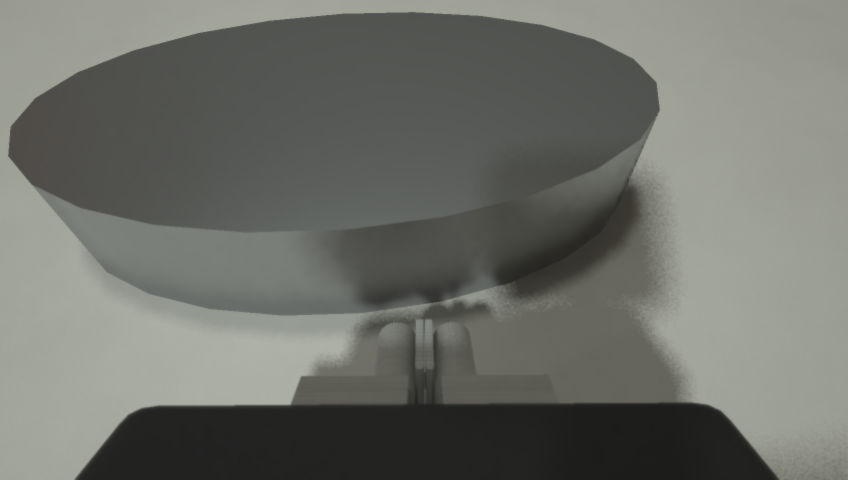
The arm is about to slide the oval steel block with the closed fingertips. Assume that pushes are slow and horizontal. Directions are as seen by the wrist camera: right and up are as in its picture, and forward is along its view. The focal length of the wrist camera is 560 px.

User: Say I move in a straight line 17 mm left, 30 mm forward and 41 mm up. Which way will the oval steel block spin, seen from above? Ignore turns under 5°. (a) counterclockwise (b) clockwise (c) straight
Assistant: c
